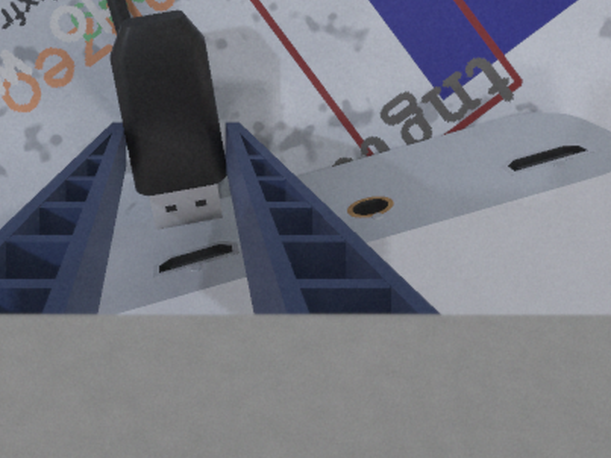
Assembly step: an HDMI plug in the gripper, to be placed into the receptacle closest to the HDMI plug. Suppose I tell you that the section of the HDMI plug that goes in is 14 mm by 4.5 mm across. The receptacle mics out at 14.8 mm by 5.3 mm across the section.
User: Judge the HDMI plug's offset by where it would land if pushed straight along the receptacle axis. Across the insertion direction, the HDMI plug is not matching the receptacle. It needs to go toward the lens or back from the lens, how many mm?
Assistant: Toward the lens, 8.5 mm.
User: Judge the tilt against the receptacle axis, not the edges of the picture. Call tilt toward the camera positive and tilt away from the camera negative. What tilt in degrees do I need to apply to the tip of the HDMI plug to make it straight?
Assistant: +11°
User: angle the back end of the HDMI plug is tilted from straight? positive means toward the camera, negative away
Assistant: +11°
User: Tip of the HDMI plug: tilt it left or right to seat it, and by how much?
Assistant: Right by 5°
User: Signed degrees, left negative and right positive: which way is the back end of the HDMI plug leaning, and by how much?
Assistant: +5°
